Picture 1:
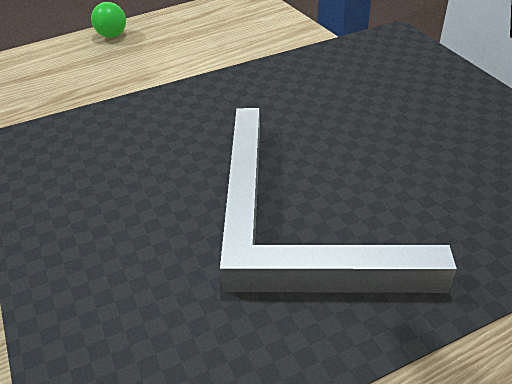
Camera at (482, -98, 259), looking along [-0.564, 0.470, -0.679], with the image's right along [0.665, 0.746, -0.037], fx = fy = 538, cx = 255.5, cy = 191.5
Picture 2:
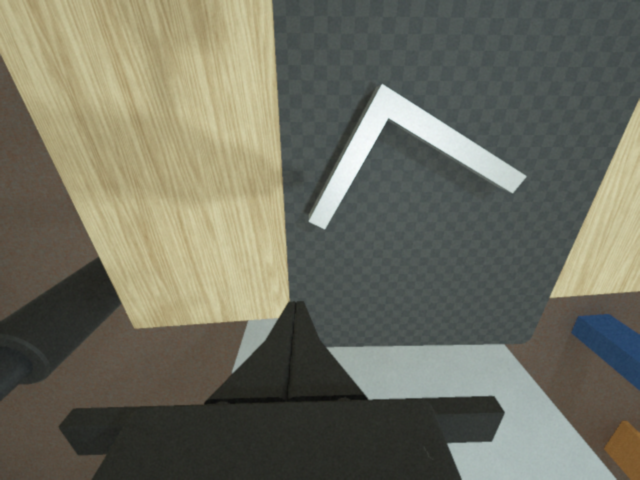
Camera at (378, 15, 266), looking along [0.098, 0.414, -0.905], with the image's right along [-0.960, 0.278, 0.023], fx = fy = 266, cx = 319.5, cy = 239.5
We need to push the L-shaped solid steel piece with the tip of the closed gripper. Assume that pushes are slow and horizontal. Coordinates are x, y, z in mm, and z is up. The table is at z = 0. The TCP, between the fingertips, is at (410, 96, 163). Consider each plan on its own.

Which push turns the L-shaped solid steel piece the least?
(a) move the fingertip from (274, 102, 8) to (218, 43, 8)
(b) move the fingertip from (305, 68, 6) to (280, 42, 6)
(b)

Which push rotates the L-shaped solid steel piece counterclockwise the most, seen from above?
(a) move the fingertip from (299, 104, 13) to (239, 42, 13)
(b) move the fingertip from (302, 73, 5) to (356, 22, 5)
(a)
